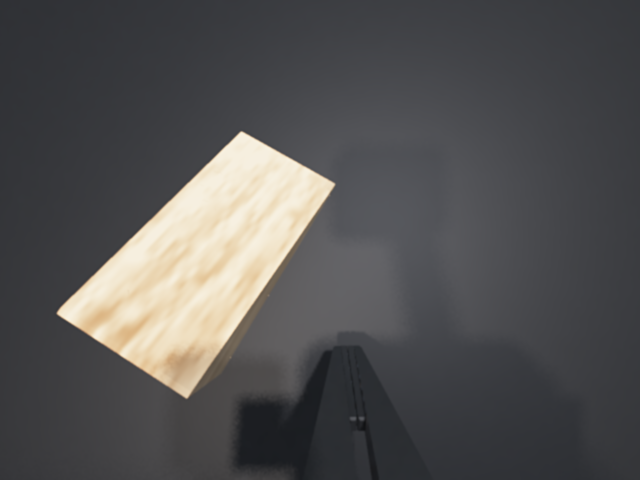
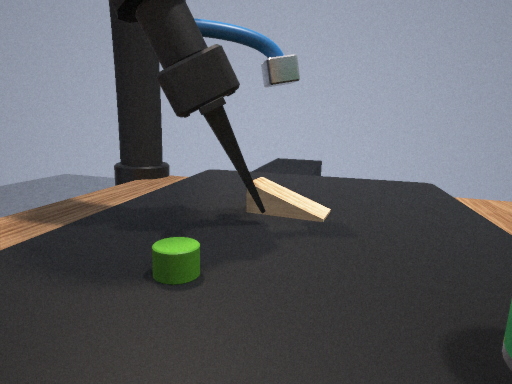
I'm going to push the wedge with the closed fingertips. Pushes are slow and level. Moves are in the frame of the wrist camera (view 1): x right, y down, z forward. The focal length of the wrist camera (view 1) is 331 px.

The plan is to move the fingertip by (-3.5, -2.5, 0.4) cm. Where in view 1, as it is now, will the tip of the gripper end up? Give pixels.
(247, 276)

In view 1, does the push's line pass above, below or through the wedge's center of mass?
Above it

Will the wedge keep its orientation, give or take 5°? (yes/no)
no

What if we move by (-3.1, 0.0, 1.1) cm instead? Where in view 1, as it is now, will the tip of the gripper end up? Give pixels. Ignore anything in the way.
(261, 340)
